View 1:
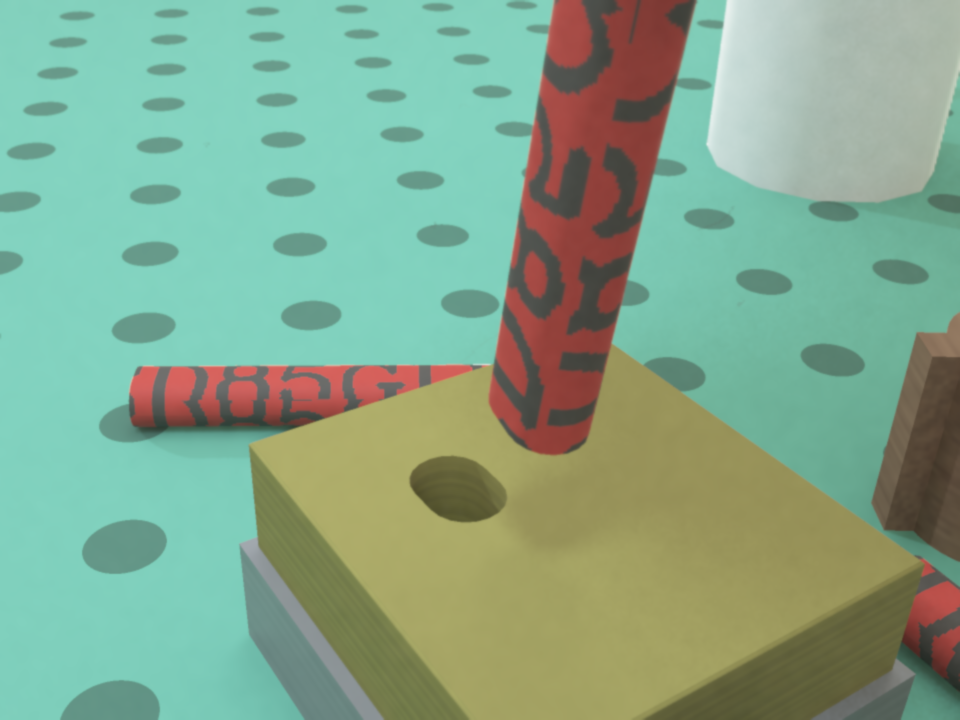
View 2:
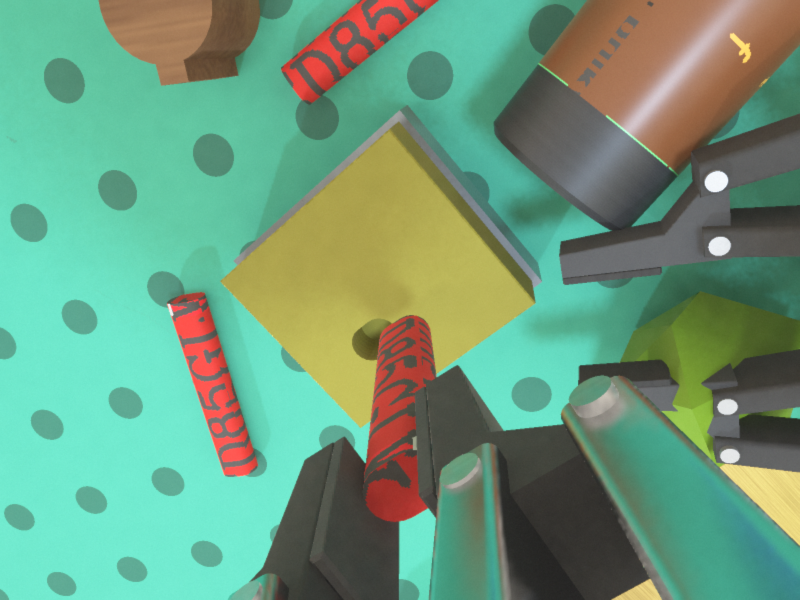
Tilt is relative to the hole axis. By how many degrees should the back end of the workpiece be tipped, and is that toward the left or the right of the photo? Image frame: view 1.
5°, toward the left.

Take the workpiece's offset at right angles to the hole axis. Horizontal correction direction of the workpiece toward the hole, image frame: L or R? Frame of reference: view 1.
L

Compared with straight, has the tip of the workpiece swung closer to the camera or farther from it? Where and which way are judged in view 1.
farther

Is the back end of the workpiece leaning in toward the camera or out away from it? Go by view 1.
toward

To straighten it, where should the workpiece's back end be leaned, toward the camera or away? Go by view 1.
It should be leaned away from the camera.

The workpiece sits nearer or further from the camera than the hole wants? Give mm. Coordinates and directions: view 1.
Nearer, 11.8 mm.

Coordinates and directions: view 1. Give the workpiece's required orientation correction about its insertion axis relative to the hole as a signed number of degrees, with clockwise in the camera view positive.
-7°
